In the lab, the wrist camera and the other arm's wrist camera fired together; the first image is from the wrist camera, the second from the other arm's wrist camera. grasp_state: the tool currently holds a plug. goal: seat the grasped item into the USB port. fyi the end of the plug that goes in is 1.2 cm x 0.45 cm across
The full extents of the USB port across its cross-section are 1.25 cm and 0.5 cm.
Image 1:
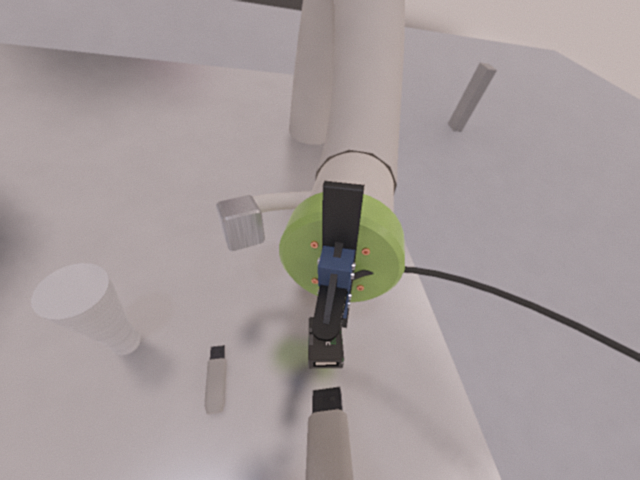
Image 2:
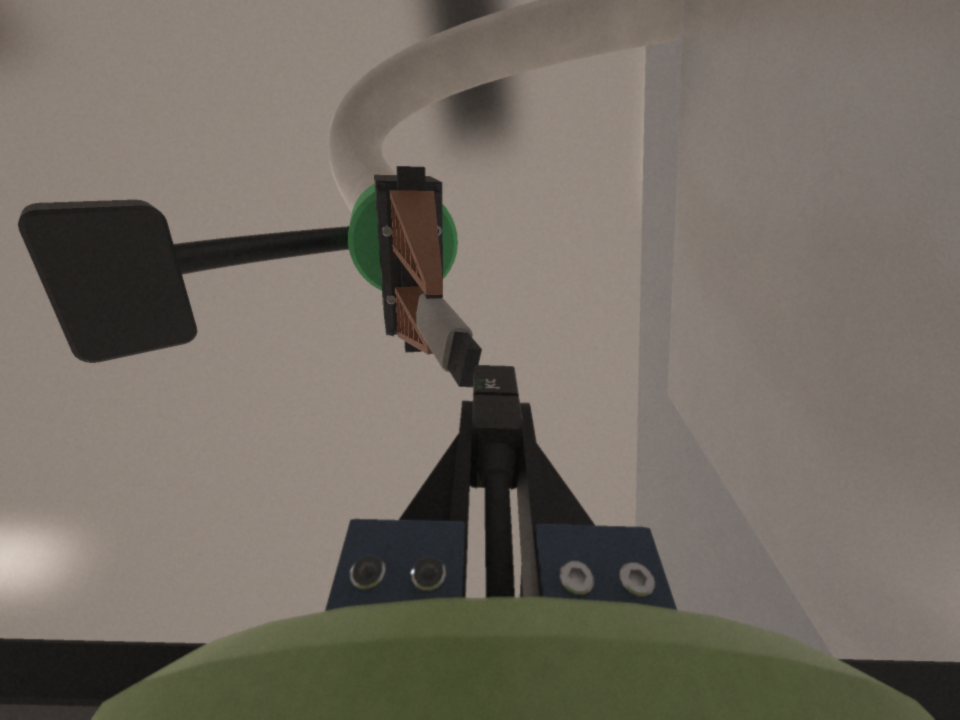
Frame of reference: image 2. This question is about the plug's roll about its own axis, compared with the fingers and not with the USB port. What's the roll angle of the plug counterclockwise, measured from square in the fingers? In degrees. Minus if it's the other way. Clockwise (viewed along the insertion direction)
10.6

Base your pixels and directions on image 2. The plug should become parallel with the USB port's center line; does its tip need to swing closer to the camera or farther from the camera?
closer

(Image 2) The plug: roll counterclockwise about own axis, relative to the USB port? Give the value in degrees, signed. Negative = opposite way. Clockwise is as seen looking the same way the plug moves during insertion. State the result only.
10.6

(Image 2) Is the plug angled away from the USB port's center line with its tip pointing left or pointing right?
right

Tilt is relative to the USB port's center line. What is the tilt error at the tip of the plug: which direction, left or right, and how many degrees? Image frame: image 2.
Right, 20.5°
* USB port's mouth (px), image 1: (326, 364)
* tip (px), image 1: (327, 391)
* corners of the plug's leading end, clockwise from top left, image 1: (312, 389), (340, 385), (341, 393), (314, 397)
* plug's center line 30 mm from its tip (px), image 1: (329, 470)
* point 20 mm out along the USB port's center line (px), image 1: (327, 411)
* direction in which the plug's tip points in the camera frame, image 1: [0.00, -0.36, 0.93]
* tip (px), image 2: (470, 368)
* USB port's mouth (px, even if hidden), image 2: (492, 396)
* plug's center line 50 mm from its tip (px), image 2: (426, 308)
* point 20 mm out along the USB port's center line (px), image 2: (491, 360)
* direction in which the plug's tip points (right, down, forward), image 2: [0.35, 0.43, -0.83]
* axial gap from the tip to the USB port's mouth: 14.3 mm
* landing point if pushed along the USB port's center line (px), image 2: (469, 394)
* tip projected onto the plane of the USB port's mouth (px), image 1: (325, 358)
